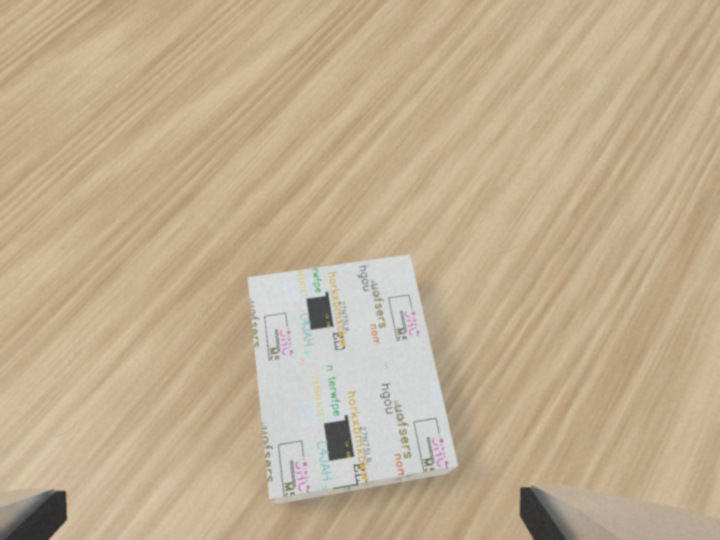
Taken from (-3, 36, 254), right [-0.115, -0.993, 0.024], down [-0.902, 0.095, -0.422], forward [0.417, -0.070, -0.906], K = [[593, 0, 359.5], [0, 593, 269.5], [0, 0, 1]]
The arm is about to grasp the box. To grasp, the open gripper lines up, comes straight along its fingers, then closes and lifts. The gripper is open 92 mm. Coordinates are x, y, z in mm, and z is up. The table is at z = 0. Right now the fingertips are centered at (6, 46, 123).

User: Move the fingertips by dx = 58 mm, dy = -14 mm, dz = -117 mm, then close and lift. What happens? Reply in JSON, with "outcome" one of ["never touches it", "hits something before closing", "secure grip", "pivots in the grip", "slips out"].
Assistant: {"outcome": "secure grip"}

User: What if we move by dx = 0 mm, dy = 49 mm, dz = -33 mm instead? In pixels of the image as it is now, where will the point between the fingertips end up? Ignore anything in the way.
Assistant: (108, 535)

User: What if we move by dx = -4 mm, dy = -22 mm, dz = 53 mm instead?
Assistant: (447, 484)

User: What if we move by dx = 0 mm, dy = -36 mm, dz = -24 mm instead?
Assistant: (451, 490)

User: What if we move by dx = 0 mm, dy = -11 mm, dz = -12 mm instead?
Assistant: (350, 499)

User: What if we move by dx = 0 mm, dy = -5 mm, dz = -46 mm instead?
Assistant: (326, 511)

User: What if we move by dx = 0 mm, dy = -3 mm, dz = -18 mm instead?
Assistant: (312, 506)

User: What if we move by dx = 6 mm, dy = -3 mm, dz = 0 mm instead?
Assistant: (306, 469)
